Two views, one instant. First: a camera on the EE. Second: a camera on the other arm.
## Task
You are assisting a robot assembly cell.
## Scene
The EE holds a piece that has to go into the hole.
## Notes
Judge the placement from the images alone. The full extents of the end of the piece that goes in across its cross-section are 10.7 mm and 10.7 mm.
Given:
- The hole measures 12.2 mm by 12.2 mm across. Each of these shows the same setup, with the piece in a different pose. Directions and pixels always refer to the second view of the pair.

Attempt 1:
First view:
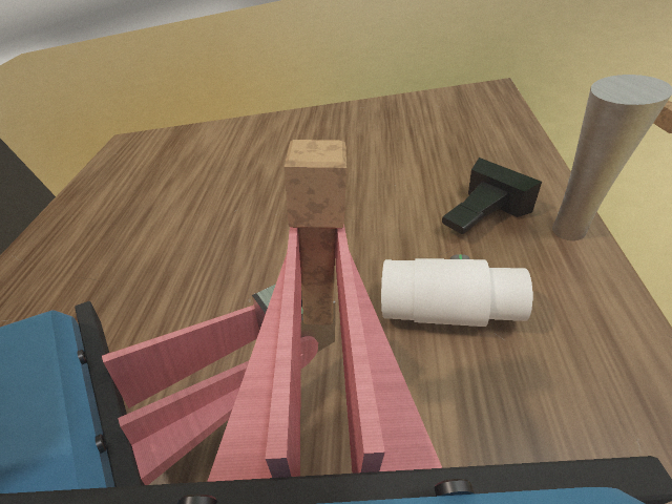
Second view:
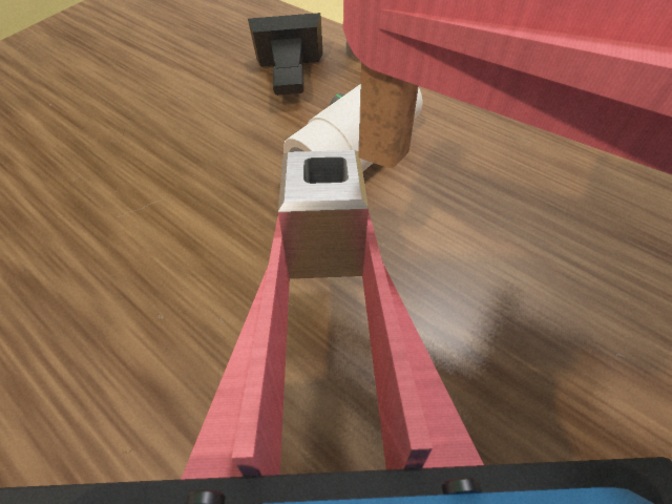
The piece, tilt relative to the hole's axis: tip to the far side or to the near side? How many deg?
1° to the near side
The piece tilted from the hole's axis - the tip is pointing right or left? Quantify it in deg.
1° right
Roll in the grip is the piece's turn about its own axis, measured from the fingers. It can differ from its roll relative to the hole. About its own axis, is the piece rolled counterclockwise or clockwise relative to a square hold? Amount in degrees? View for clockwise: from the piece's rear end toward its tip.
4° clockwise
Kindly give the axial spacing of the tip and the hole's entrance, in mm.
4.9

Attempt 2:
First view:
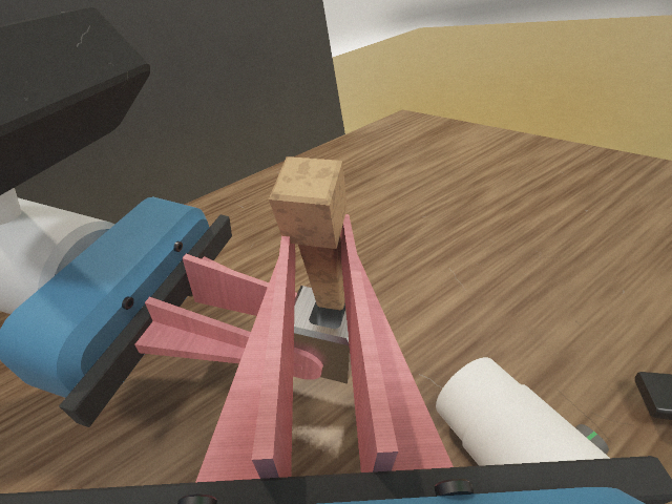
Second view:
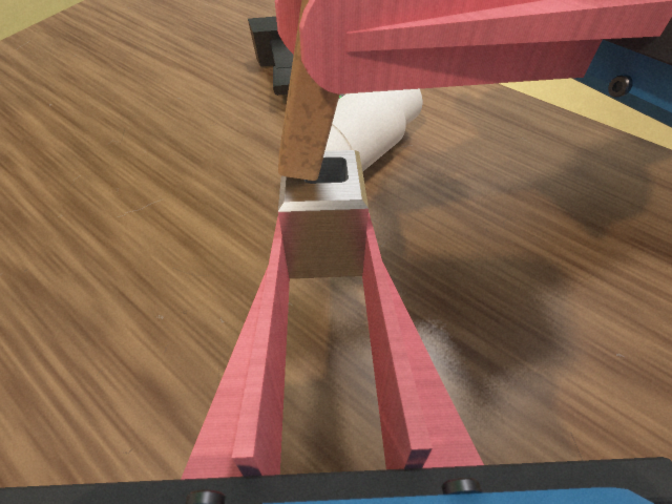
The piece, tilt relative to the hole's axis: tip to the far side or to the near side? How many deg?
3° to the far side
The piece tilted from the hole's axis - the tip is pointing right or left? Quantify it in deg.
14° left
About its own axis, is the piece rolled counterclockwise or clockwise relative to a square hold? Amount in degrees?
16° clockwise
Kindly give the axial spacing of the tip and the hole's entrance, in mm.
1.6

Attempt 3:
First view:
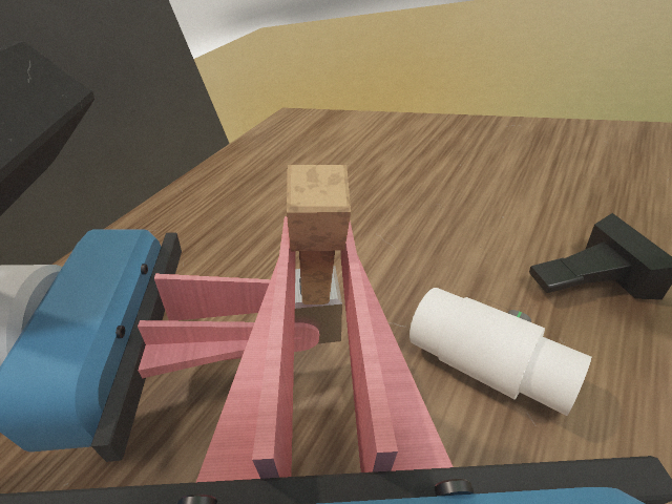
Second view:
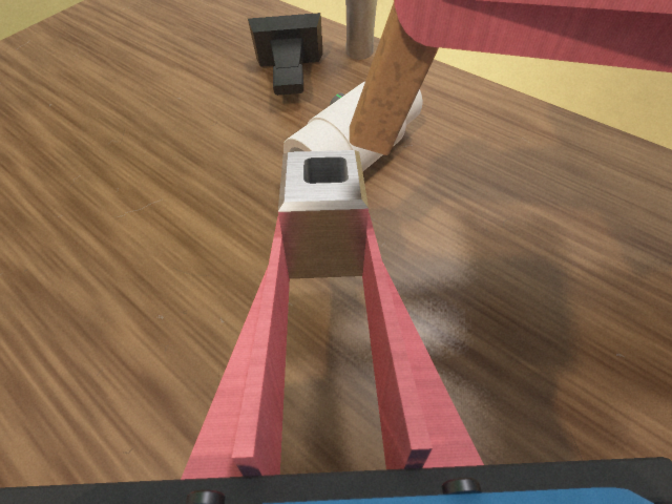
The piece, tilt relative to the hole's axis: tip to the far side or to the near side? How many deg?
2° to the near side
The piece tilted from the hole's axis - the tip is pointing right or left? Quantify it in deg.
17° left
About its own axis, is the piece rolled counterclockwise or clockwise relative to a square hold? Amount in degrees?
0°
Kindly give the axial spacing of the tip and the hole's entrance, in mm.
8.7

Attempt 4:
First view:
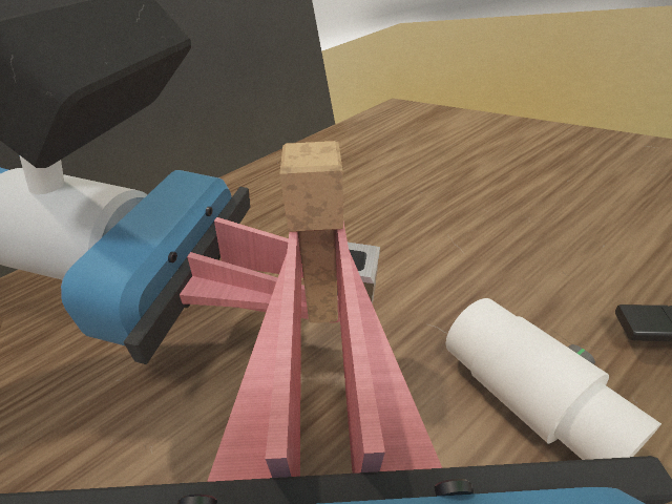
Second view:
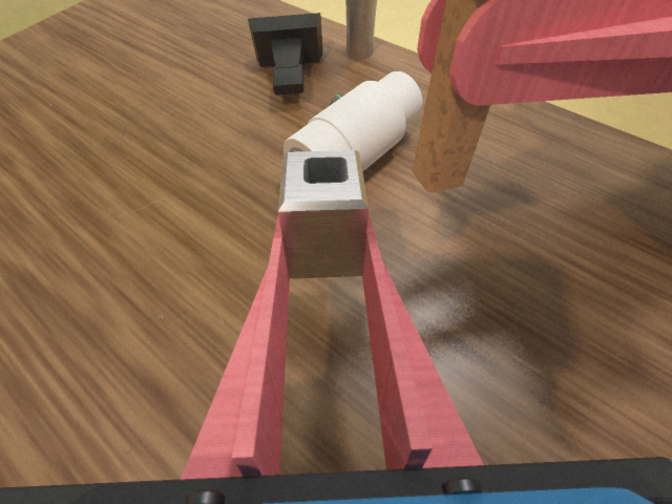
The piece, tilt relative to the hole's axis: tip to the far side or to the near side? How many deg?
2° to the far side
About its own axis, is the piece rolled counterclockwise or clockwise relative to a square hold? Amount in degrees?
0°
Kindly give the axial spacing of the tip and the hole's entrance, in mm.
0.3
